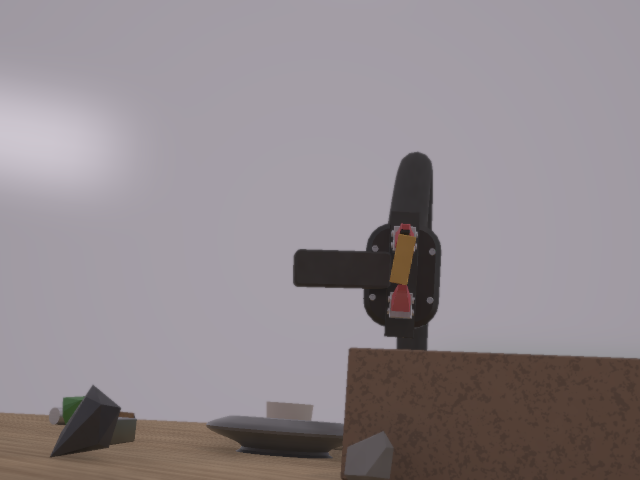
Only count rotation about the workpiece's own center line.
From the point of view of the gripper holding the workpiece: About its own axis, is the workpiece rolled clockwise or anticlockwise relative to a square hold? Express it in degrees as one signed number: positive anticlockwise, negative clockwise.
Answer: 8
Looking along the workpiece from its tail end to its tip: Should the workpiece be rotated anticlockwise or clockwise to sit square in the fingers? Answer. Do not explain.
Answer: Clockwise
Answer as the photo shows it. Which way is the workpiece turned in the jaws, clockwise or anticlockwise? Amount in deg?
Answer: Clockwise, 8°
